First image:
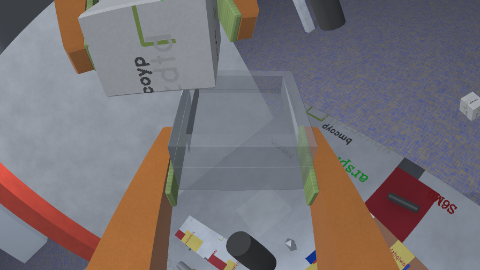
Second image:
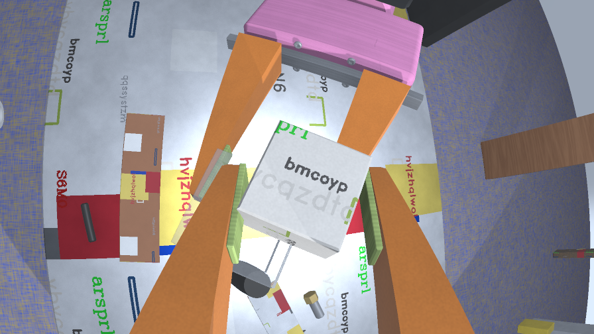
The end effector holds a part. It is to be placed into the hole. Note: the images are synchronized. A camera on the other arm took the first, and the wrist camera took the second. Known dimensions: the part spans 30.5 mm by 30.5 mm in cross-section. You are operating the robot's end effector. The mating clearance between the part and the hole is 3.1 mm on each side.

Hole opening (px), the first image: (241,100)
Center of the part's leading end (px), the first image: (169,65)
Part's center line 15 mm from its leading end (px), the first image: (159,19)
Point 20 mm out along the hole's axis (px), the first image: (242,51)
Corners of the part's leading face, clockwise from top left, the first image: (139,50), (219,41), (213,88), (110,96)
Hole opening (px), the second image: (241,213)
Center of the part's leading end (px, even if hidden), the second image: (300,203)
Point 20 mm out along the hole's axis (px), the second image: (233,201)
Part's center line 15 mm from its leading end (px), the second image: (305,191)
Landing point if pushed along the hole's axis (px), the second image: (299,215)
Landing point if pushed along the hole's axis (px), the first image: (177,115)
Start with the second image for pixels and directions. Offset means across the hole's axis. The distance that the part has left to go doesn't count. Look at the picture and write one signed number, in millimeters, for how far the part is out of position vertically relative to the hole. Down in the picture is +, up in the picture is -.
+0.7 mm
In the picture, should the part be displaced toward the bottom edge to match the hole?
No
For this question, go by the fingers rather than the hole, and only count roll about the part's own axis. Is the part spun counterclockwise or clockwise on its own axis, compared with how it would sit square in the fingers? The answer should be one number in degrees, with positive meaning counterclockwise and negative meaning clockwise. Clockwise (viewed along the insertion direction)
-21
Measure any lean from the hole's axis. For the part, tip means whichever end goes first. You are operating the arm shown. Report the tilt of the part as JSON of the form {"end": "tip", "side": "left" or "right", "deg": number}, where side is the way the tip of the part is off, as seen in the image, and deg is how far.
{"end": "tip", "side": "left", "deg": 4}
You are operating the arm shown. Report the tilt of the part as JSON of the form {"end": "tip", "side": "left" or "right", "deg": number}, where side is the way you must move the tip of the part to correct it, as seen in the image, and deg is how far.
{"end": "tip", "side": "right", "deg": 4}
